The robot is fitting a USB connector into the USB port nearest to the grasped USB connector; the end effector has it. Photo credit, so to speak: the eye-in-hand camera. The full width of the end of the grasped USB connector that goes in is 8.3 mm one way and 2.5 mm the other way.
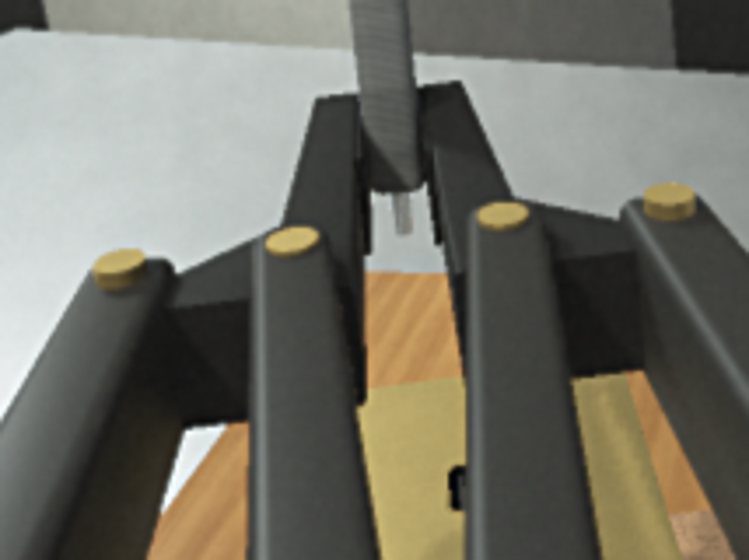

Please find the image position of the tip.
(402, 222)

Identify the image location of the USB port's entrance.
(461, 487)

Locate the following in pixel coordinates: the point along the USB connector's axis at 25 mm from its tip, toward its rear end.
(382, 36)

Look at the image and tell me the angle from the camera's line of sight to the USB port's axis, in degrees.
52°

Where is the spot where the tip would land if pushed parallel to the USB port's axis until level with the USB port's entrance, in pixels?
(441, 480)

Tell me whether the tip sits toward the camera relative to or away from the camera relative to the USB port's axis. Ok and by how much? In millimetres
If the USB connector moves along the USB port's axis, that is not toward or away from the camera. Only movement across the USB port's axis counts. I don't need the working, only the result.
Away, 2.2 mm

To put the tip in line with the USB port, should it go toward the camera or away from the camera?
Toward

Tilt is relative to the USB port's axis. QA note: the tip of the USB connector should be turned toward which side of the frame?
Right

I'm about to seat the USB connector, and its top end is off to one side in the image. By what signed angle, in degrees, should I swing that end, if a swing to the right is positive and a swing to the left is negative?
-2°

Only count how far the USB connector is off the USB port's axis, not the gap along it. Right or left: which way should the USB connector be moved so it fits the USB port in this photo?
right

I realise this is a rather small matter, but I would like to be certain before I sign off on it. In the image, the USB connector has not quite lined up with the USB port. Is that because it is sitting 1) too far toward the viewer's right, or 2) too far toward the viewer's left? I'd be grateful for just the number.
2

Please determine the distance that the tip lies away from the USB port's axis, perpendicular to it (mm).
3.3 mm

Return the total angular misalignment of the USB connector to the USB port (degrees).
2°
